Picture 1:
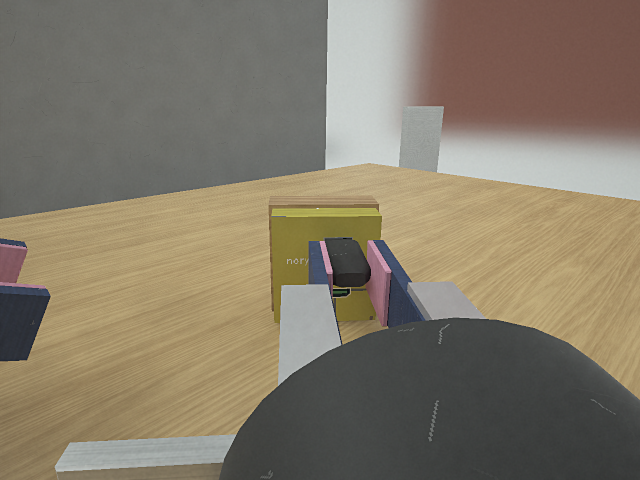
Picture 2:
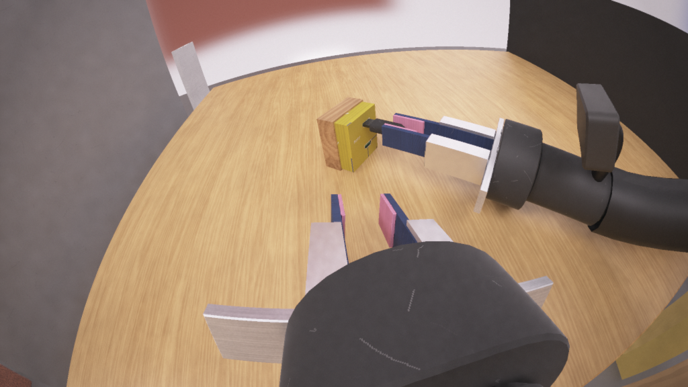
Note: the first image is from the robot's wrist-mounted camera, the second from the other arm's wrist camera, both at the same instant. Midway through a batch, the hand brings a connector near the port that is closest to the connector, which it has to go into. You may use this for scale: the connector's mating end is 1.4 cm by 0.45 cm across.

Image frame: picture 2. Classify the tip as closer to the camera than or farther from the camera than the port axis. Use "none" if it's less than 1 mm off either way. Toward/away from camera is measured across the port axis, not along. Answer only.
none
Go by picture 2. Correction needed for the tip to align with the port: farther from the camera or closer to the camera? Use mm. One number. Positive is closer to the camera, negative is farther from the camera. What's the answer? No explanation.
0.0
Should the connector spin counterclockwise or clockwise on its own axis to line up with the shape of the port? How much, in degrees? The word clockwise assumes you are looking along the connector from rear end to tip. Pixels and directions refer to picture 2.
0°
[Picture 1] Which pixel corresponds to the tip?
(338, 242)
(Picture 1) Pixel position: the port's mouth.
(338, 242)
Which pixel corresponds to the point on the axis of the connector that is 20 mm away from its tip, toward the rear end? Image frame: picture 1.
(343, 257)
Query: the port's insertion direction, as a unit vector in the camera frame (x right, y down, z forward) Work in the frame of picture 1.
[-0.08, -0.33, 0.94]
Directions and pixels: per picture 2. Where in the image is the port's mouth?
(366, 123)
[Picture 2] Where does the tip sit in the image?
(366, 123)
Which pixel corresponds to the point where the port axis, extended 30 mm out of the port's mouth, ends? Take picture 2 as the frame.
(390, 128)
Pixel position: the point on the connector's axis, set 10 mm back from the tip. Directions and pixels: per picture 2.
(374, 124)
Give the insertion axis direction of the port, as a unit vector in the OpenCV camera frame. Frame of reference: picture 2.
[-0.82, -0.32, 0.48]
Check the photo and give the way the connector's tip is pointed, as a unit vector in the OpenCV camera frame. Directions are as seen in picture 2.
[-0.82, -0.32, 0.47]
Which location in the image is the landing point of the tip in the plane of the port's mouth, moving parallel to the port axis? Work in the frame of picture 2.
(366, 123)
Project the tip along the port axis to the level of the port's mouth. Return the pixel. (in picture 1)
(338, 242)
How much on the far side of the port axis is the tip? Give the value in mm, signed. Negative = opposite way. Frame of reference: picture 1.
0.0
